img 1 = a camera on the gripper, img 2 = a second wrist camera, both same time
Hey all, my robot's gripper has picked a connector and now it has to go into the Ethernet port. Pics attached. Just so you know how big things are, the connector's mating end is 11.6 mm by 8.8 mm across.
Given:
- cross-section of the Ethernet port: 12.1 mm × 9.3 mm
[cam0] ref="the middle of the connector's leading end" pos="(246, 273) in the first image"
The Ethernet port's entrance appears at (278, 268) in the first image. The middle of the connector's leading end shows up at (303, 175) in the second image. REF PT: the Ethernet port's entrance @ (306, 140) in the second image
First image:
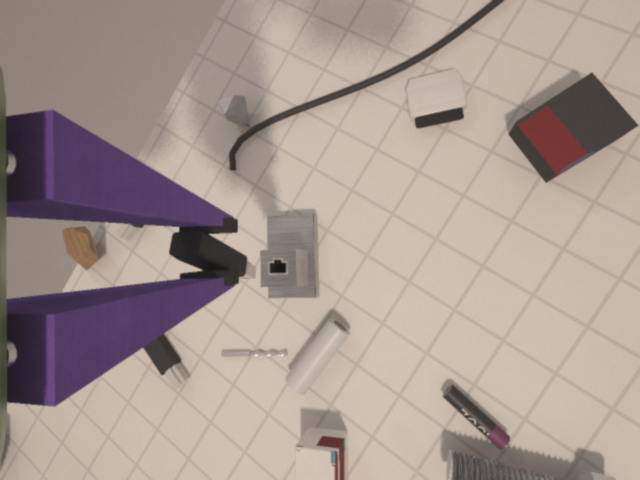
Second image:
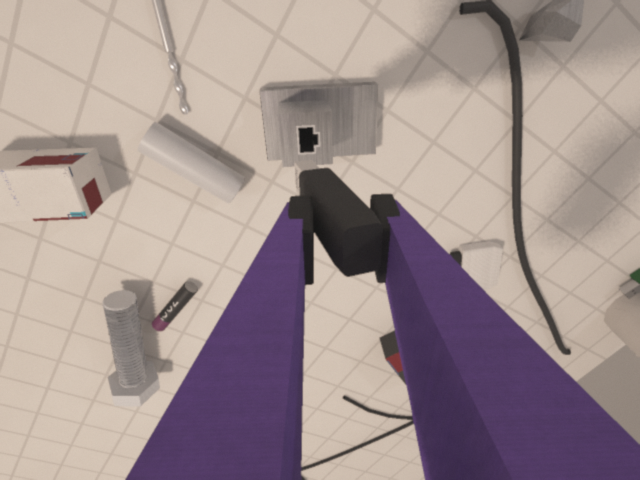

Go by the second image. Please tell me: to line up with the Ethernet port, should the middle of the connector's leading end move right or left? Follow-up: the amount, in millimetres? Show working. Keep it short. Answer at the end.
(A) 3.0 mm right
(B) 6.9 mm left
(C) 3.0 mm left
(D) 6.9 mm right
Tip at (303, 175), Ethernet port at (306, 140)
Gap along the axis ≈ 45.5 mm
Pushed straight in, it lands at (300, 140)
Its miss has a component of 6.3 px left
Scale that way ≈ 2.11 px/mm
Offset = 6.3 / 2.11 = 3.0 mm
Answer: A
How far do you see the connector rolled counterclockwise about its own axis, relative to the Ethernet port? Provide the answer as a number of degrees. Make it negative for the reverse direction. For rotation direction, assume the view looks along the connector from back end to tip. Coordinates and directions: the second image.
-1
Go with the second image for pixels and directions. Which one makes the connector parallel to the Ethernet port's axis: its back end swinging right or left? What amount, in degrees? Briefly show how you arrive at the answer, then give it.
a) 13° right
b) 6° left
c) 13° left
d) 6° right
Tip at (303, 175)
50 mm back along its center line: (354, 240)
If it were straight, that would be at (311, 248)
The difference has a component of 44.3 px right
At about 3.89 px/mm, that's 44.3 / 3.89 = 11.4 mm
Its back end leans asin(11.4 / 50) = 13° that way, so its tip points left
Answer: c
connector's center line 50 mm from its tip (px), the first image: (192, 246)
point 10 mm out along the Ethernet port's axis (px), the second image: (307, 146)
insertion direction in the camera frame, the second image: [-0.09, -0.51, 0.86]
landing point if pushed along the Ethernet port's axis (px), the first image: (278, 272)
